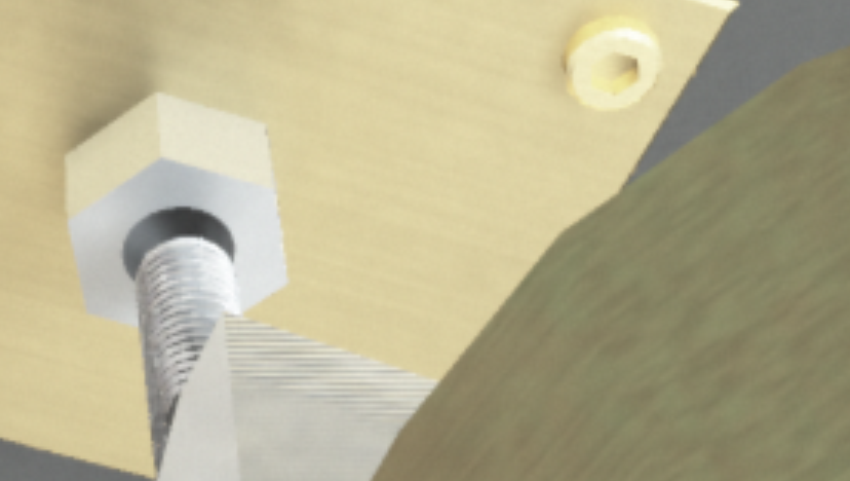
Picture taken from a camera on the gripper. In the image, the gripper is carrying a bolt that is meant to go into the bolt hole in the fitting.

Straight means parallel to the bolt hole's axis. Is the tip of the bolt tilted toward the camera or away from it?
away
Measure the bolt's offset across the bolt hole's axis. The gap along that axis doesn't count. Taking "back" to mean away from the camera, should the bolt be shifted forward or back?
back
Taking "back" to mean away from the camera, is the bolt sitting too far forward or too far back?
too far forward
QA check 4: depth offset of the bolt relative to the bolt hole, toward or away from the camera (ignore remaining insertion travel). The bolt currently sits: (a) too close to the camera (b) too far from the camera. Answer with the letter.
a
